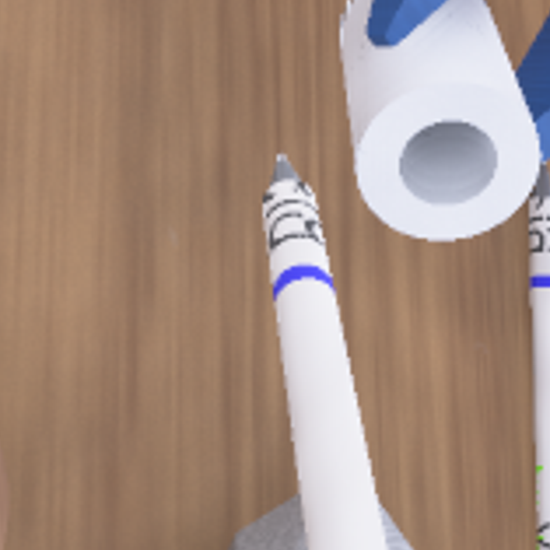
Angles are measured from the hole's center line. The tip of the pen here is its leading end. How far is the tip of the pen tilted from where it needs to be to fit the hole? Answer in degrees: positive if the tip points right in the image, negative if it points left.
-4°
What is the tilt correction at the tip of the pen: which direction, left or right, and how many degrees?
Right, 4°
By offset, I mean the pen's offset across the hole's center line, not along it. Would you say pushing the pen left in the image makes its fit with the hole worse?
Yes
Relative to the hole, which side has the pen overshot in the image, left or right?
Left
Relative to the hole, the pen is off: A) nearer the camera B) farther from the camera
A
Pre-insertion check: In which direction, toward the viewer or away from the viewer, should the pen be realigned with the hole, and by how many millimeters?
Away from the viewer, 7.1 mm
